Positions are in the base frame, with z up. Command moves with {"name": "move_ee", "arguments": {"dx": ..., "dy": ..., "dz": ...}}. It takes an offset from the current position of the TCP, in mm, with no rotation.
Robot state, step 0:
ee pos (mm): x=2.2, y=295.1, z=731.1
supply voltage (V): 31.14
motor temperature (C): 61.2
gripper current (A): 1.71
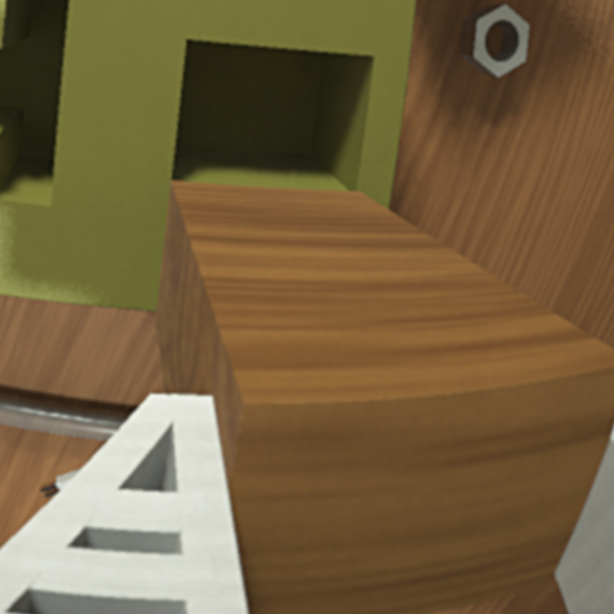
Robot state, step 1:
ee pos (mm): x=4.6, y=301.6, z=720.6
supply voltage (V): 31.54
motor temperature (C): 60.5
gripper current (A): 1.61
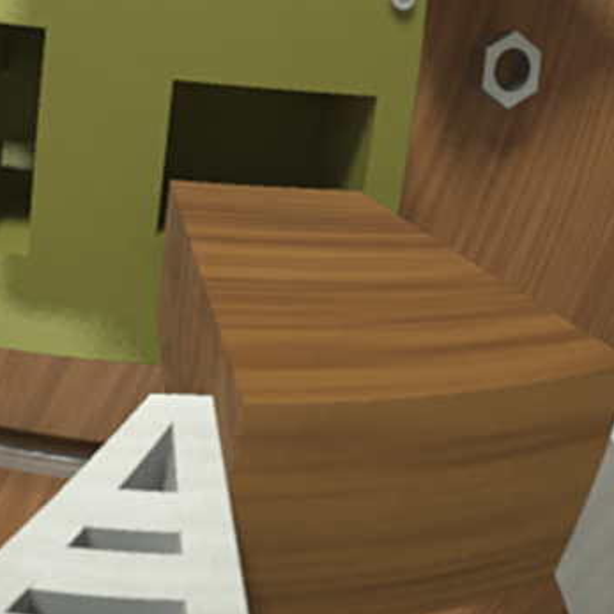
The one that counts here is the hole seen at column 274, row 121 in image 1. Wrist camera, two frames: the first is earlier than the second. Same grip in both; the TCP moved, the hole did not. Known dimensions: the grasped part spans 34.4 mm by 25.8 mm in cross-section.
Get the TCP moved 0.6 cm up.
{"name": "move_ee", "arguments": {"dx": 0.0, "dy": 0.0, "dz": 6.0}}
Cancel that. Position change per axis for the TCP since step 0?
x=2.4, y=6.5, z=-10.5
